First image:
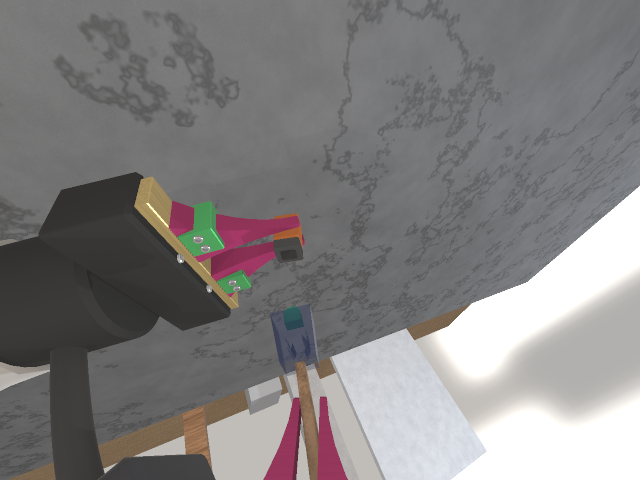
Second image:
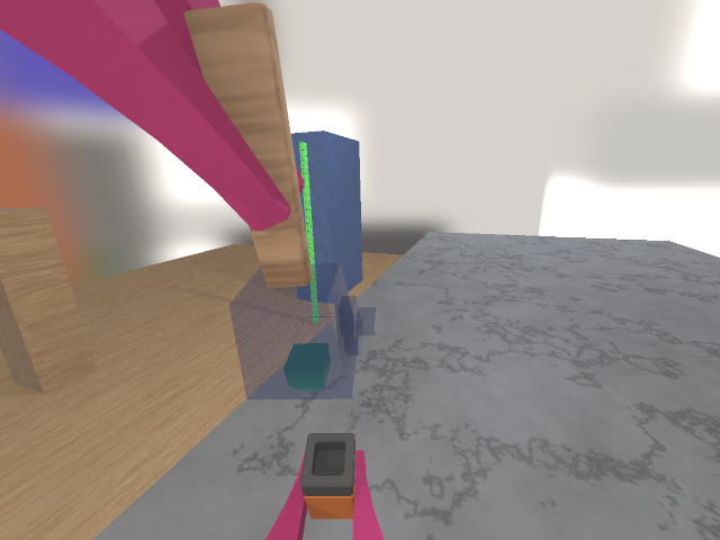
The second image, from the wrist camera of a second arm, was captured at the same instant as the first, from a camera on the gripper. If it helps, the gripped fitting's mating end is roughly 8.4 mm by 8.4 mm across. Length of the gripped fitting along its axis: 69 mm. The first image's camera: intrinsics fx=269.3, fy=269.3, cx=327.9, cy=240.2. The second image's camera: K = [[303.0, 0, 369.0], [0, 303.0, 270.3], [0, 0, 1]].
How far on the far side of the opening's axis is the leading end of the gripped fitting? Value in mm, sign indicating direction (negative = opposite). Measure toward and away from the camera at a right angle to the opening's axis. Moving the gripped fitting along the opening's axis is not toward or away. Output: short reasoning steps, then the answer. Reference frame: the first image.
The first image: leading end at [291, 309], opening at [288, 254]
The second image: leading end at [312, 383], opening at [329, 457]
Let g be the gap along the axis, d the offset away from the first image's camera, and s the offset to the right in the first image
s ≈ 1.1 mm
In the first image it looks 27.3 mm out along the axis: 0.82 g + 0.58 d = 27.3
In the second image it looks -0.9 mm across the axis (right is positive): 0.89 d + 0.46 s = -0.9
Solving: g = 34.4 mm, d = -1.6 mm
Final answer: -1.6
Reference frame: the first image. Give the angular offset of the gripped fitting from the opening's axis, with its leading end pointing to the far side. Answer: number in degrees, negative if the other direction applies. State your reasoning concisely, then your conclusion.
If it were straight, the gripped fitting would be seen about 66° from end-on
It's seen about 60° from end-on
Its tail end leans 66 - 60 = 6° to the near side, so its leading end points to the far side
Final answer: 6
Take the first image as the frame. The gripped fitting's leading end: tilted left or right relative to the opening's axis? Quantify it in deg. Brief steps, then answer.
Leading end at [291, 309]
50 mm back along its center line: [310, 425]
If it were straight, that would be at [294, 430]
The difference has a component of 15.3 px right
At about 2.64 px/mm, that's 15.3 / 2.64 = 5.8 mm
Its tail end leans asin(5.8 / 50) = 7° that way, so its leading end points left
Final answer: 7° left
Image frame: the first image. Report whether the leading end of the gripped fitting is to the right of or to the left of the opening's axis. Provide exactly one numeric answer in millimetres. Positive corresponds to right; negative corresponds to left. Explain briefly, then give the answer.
Leading end at [291, 309], opening at [288, 254]
Gap along the axis ≈ 34.6 mm
Pushed straight in, it lands at [290, 253]
Its miss has a component of 1.8 px right
Scale that way ≈ 1.73 px/mm
Offset = 1.8 / 1.73 = 1.0 mm
Final answer: 1.0
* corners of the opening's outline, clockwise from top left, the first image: [278, 251], [295, 249], [298, 258], [282, 260]
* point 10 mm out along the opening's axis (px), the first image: [289, 269]
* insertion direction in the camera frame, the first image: [-0.11, -0.78, 0.61]
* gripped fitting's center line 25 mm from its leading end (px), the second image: [292, 293]
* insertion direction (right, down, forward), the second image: [0.00, 0.82, 0.57]
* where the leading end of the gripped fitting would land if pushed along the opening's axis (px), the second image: [325, 452]
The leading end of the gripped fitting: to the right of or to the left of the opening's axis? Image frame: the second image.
left
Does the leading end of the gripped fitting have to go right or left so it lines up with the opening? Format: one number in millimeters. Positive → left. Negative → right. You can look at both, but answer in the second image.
-0.9
